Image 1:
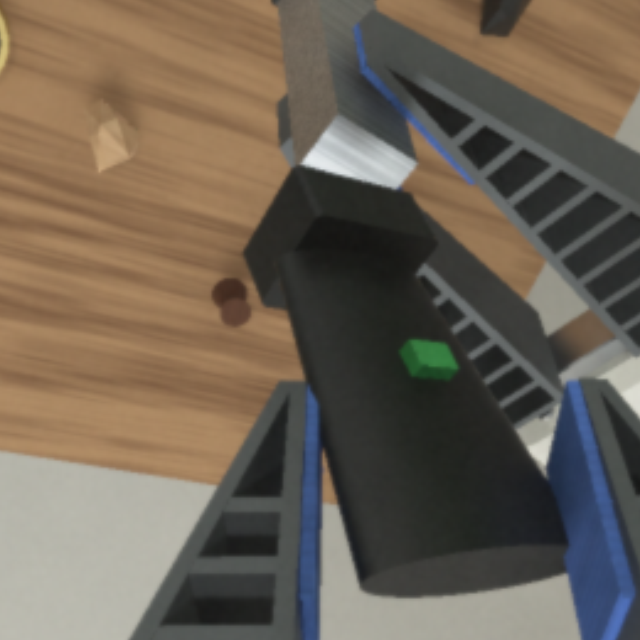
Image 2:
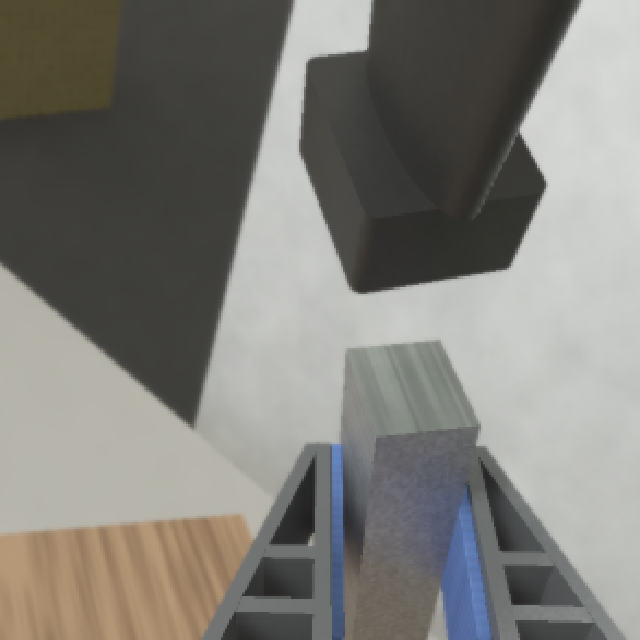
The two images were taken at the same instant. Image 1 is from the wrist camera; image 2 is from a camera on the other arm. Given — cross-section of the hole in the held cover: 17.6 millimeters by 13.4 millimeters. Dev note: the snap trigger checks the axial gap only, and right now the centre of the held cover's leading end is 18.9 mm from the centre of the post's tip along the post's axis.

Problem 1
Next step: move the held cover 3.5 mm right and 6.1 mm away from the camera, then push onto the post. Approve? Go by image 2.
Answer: Not yet. That move goes the wrong way. Tilt the held cover's rear end 6° left and 16° away from the camera, pivoting on its leading end. Turn it 6° clockwise, as seen from its rear end. Shift the held cover 3.5 mm right and 6.1 mm towards the camera. Then push it straight on.
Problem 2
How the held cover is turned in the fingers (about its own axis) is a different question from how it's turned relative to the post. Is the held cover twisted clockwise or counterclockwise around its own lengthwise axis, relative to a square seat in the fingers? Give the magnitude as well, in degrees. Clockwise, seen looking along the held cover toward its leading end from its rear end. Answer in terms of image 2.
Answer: clockwise, 32°
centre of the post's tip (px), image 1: (357, 167)
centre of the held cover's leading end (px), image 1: (327, 223)
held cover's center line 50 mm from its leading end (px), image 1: (460, 509)
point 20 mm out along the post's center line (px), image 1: (371, 242)
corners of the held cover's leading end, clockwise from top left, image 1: (293, 161), (415, 192), (355, 275), (239, 255)
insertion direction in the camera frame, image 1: [-0.10, -0.77, 0.63]
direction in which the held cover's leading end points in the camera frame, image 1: [-0.33, -0.82, 0.46]
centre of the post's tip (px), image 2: (409, 385)
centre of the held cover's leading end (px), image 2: (401, 205)
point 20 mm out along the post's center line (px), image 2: (433, 227)
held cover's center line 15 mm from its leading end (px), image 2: (433, 74)
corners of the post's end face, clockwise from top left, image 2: (345, 348), (440, 339), (480, 425), (375, 437)
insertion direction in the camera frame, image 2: [0.01, 0.66, 0.75]
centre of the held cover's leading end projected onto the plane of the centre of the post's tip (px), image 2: (384, 351)
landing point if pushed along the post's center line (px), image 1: (317, 153)
